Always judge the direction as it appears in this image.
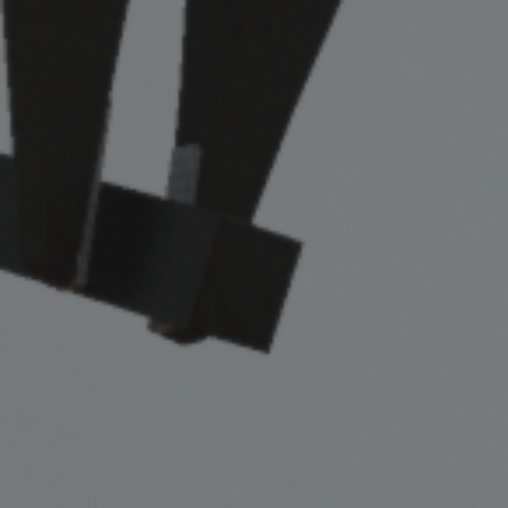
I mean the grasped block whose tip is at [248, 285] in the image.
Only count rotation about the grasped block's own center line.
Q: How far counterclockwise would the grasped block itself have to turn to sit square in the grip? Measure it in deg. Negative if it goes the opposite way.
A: -6

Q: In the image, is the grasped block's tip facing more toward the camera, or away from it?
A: toward

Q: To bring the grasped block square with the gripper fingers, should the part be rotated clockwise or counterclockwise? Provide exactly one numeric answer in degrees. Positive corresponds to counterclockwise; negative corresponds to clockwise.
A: -6
